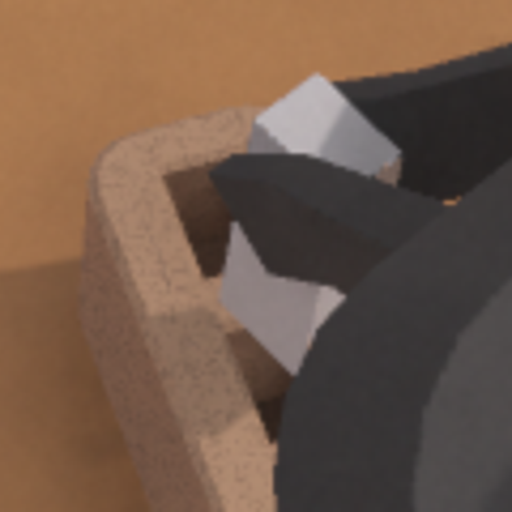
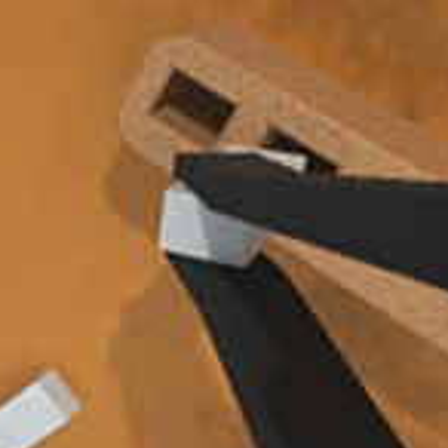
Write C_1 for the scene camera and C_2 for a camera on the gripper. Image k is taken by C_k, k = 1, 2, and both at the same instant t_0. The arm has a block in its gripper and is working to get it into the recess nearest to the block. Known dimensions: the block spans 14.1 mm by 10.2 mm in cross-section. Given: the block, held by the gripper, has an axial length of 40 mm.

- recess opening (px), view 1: [293, 372]
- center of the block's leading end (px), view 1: [289, 318]
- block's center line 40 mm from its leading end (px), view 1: [328, 137]
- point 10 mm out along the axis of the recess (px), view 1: [300, 330]
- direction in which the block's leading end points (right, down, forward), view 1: [-0.04, 0.64, 0.77]
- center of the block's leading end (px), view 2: [264, 175]
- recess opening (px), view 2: [287, 171]
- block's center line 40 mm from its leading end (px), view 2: [204, 228]
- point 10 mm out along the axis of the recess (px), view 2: [275, 183]
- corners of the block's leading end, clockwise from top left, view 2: [232, 144], [305, 156], [297, 207], [226, 193]
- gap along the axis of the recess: 0.0086 m
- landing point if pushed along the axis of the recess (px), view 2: [275, 165]
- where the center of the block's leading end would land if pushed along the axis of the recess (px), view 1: [284, 354]

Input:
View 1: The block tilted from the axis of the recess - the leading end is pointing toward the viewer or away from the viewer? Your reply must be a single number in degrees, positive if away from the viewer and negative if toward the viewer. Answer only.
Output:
-1

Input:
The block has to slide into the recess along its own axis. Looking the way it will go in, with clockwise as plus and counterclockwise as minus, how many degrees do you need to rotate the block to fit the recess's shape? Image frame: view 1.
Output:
+23°

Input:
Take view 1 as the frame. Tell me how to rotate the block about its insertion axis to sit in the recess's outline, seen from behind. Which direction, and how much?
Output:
Clockwise, 23 degrees

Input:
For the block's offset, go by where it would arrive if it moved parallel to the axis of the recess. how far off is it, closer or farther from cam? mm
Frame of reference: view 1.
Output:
farther, 2.2 mm

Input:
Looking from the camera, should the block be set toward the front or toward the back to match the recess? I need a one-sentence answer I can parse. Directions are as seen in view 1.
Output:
It should be set toward the front.

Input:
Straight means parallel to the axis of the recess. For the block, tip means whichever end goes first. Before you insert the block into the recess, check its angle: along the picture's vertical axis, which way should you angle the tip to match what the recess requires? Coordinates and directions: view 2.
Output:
Up
